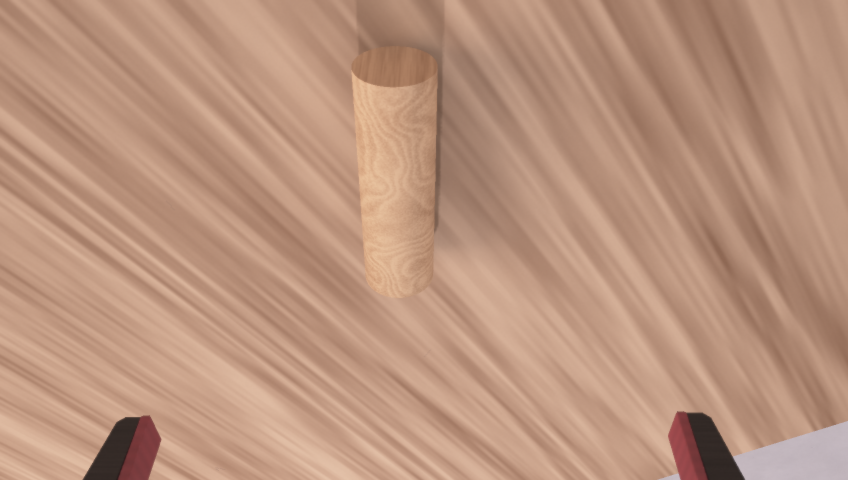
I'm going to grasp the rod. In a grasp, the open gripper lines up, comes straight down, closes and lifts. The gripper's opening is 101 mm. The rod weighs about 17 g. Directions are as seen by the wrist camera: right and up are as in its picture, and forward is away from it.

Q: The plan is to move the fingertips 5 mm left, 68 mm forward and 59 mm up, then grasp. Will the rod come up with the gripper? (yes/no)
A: yes

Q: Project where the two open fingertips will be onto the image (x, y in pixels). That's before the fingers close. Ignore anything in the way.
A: (227, 164) and (571, 159)
